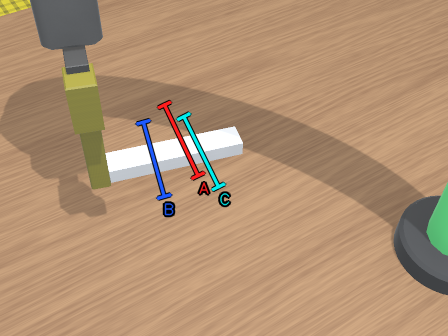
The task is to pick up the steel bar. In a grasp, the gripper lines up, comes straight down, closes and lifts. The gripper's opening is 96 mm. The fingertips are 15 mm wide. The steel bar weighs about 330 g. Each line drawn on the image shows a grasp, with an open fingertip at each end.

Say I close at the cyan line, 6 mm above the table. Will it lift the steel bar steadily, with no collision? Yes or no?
Yes
